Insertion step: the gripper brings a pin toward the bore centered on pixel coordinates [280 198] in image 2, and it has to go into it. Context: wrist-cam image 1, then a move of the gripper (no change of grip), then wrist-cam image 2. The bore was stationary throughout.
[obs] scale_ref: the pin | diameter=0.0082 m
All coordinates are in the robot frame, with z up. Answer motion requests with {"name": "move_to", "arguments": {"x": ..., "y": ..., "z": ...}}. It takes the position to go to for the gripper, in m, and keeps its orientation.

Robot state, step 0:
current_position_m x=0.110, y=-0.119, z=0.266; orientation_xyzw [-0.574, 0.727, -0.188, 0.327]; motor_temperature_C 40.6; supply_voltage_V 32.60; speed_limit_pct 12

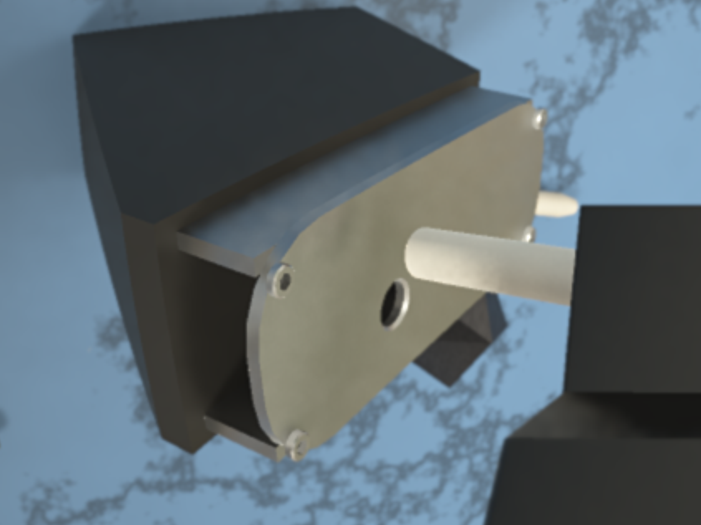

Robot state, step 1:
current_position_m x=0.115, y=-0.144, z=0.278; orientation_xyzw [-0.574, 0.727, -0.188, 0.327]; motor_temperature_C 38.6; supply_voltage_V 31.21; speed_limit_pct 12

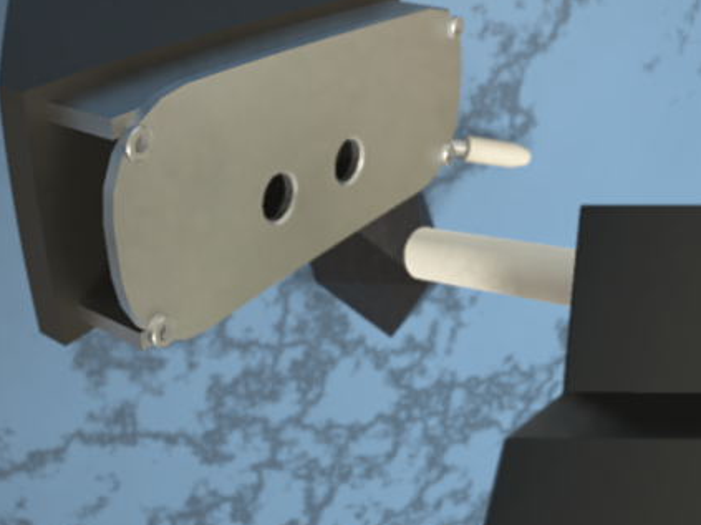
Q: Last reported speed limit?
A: 12%
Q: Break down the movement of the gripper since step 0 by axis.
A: x=0.005, y=-0.025, z=0.012
